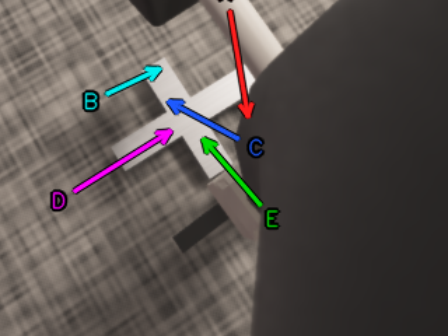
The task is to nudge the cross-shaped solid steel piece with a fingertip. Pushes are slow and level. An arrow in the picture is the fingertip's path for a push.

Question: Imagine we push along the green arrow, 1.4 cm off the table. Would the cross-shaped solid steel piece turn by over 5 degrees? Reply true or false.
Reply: false
